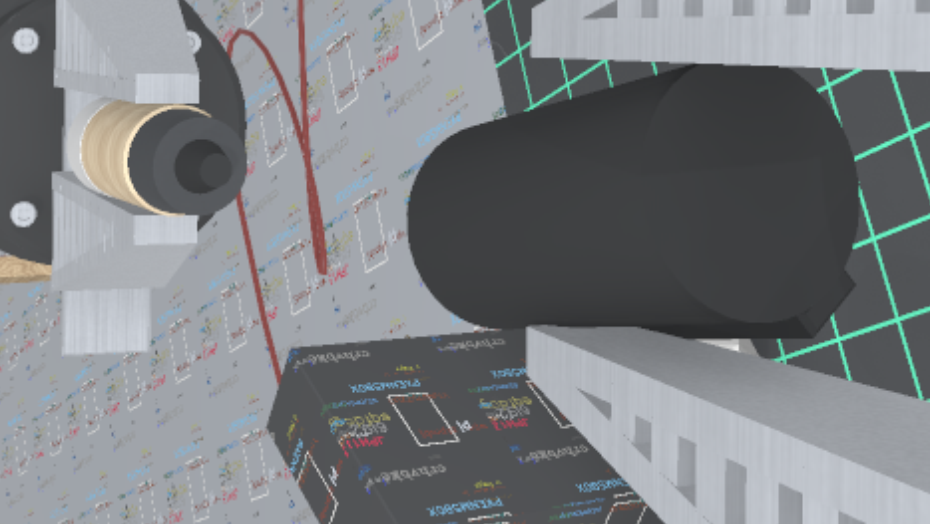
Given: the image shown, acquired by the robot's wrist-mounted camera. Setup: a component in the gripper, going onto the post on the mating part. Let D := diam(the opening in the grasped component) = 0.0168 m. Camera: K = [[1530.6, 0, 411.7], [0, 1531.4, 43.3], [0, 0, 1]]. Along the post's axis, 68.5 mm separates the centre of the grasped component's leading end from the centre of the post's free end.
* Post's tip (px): (216, 170)
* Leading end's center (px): (498, 225)
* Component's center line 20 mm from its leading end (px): (607, 208)
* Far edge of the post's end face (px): (231, 174)
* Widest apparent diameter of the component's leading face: 206 px
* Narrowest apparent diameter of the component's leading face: 179 px
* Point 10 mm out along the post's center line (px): (241, 176)
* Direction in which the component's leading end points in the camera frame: [-0.42, 0.18, 0.89]
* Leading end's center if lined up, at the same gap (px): (445, 229)
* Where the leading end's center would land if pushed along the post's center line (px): (256, 168)
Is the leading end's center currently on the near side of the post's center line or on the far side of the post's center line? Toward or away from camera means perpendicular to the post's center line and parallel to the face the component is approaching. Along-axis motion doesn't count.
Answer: Far side
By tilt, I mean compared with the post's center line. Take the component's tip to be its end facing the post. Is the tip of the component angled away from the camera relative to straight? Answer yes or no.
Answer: yes
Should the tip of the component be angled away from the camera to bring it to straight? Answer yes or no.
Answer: no
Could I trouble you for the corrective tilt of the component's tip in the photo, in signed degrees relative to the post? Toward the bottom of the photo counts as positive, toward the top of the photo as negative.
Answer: -10.2°
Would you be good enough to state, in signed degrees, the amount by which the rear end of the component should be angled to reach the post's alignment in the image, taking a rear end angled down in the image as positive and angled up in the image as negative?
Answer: +10.2°
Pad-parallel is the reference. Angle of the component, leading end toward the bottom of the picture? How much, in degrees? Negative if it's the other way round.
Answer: 10.7
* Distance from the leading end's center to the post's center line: 6 mm
